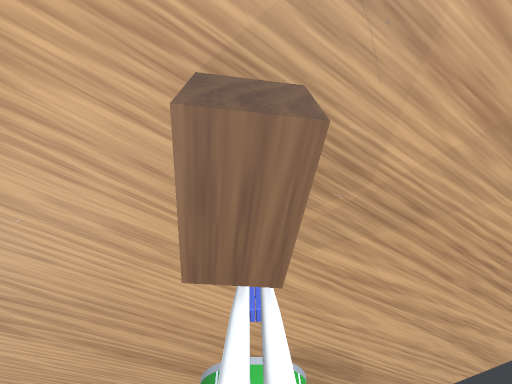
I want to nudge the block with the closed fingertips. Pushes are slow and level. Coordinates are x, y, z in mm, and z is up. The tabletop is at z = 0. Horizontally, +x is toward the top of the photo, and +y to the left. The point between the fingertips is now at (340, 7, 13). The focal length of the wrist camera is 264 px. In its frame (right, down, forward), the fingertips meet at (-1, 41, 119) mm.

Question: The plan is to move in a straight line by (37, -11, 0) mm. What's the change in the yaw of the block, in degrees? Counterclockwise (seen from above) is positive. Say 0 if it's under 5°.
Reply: 19

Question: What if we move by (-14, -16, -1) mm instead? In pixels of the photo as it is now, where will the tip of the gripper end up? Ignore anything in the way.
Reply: (288, 298)

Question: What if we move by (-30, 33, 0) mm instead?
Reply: (191, 319)

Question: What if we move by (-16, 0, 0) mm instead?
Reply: (254, 303)
